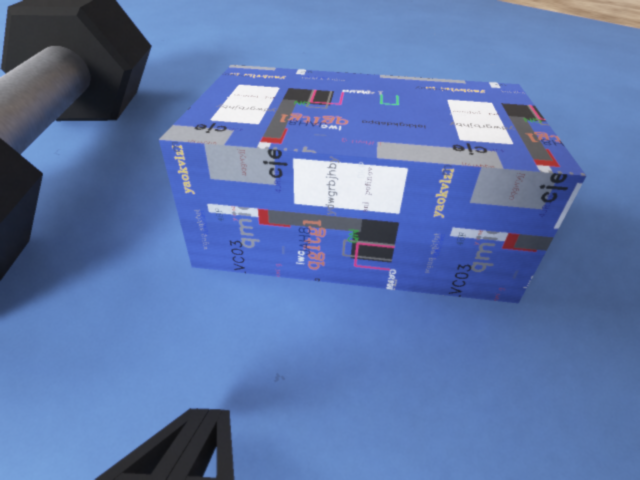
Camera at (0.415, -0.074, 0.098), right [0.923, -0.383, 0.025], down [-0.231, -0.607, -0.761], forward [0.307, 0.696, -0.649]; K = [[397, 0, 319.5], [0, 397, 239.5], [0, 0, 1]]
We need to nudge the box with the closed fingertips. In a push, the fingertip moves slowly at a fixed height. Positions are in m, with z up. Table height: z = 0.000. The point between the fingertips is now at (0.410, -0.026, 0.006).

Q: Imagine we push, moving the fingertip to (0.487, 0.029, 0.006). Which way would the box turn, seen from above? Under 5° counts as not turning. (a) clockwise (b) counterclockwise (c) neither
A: b
